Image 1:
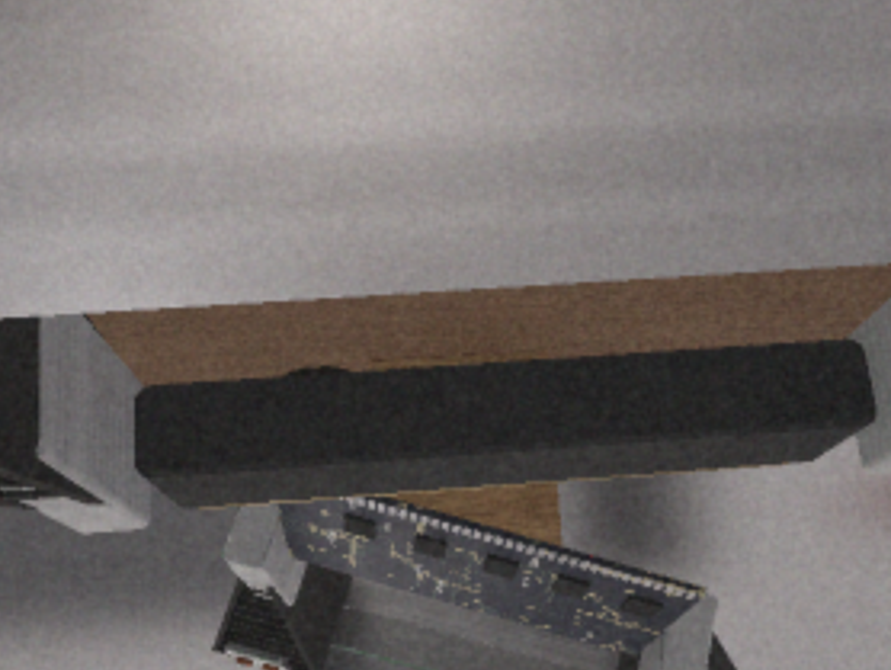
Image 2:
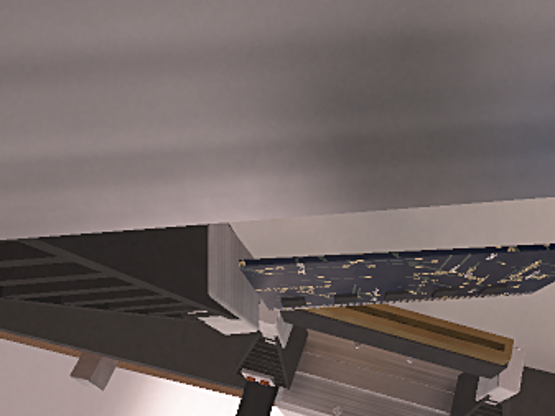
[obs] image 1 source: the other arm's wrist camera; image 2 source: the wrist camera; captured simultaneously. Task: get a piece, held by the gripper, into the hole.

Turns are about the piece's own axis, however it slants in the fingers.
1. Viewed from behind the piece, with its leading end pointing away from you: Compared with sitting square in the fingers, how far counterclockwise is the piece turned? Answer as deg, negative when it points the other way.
-0.2
